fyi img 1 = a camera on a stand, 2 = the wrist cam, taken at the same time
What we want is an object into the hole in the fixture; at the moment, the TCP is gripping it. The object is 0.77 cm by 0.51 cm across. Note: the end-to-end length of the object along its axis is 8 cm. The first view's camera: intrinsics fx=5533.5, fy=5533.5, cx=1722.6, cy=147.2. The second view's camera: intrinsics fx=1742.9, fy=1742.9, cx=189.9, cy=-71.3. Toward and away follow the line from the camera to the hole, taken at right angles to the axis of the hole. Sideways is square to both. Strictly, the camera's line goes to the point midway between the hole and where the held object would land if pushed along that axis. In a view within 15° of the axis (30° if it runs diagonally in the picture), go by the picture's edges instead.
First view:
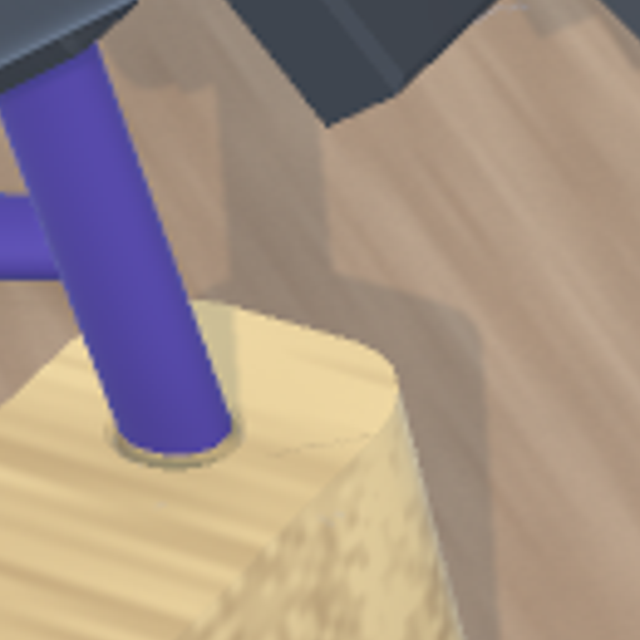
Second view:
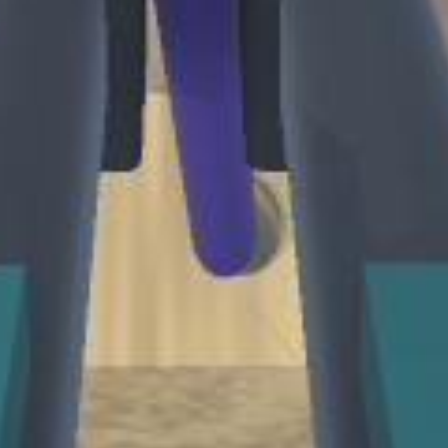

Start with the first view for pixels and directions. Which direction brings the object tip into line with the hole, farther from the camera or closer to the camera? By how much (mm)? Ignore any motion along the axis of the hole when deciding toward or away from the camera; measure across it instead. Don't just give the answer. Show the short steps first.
The first view: tip at (176, 428), hole at (175, 430)
The second view: tip at (224, 233), hole at (244, 220)
Let g be the gap along the axis, d the offset away from the first view's camera, and s the offset to the right in the first view
s ≈ 0.1 mm
In the first view it looks 0.1 mm out along the axis: 0.79 g + 0.61 d = 0.1
In the second view it looks -1.5 mm across the axis (right is positive): 0.62 d + 0.79 s = -1.5
Solving: g = 2.1 mm, d = -2.5 mm
Final answer: 2.5 mm farther

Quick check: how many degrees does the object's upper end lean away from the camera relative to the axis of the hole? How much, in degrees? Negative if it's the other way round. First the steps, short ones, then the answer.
If it were straight, the object would be seen about 52° from end-on
It's seen about 50° from end-on
Its upper end leans 52 - 50 = 2° closer to the camera, so its tip points farther from the camera
Final answer: -2

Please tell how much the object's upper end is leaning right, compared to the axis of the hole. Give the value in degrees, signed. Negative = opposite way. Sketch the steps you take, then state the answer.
Tip at (176, 428)
20 mm back along its center line: (82, 173)
If it were straight, that would be at (96, 161)
The difference has a component of 17.1 px left
At about 18.3 px/mm, that's 17.1 / 18.3 = 0.9 mm
Its upper end leans asin(0.9 / 20) = 3° that way, so its tip points right
Final answer: -3

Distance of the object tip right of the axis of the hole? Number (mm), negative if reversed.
+0.1
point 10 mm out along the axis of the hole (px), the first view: (136, 300)
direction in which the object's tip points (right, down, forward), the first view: [0.08, 0.76, 0.65]
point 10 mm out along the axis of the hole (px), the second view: (247, 165)
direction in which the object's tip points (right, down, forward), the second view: [0.06, 0.55, 0.83]
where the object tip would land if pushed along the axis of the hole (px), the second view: (224, 243)
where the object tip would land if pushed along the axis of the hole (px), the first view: (183, 454)
